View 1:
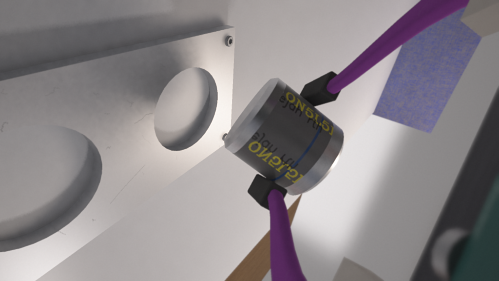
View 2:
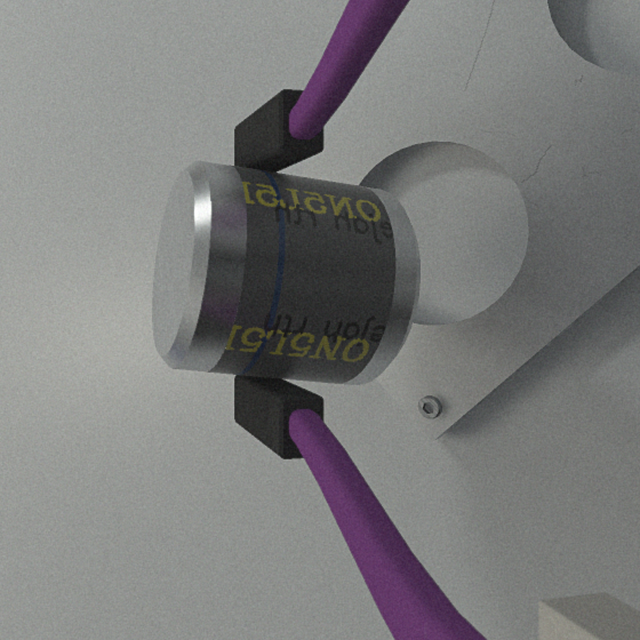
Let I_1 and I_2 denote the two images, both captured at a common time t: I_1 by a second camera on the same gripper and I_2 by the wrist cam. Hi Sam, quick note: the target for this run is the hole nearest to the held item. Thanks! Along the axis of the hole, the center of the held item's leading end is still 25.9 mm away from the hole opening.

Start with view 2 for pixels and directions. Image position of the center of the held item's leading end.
(368, 287)
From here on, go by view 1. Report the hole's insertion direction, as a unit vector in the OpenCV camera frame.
[-0.82, -0.38, 0.42]
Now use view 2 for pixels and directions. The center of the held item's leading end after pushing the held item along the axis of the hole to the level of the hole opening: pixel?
(423, 282)
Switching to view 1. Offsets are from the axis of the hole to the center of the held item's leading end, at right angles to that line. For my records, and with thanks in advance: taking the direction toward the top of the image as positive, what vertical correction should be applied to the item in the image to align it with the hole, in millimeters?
-10.4 mm
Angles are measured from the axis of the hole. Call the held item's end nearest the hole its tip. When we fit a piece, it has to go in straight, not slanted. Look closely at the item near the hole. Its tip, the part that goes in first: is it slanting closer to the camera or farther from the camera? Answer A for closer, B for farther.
A
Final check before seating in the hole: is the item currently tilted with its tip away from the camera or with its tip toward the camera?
It is tilted with its tip 33° toward the camera.
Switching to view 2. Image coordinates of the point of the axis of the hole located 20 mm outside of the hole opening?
(386, 231)
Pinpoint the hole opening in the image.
(426, 233)
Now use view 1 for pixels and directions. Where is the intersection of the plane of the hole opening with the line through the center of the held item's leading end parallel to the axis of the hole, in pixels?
(201, 91)
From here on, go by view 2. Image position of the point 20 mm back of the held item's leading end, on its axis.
(270, 275)
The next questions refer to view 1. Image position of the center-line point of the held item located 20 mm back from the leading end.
(283, 137)
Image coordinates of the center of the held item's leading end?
(247, 110)
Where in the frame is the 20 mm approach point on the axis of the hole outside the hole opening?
(223, 126)
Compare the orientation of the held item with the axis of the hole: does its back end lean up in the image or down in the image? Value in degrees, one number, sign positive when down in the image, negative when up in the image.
14
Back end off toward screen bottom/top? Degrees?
Toward screen bottom, 14°
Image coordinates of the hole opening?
(189, 111)
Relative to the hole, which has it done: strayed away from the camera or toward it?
away
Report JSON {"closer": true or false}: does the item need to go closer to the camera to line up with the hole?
{"closer": true}
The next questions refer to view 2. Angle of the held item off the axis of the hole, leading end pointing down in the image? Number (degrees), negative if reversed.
8
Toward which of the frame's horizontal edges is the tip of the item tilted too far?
Toward the bottom edge
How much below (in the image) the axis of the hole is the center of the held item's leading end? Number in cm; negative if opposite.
1.08
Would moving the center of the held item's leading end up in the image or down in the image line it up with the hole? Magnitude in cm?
1.08 cm up
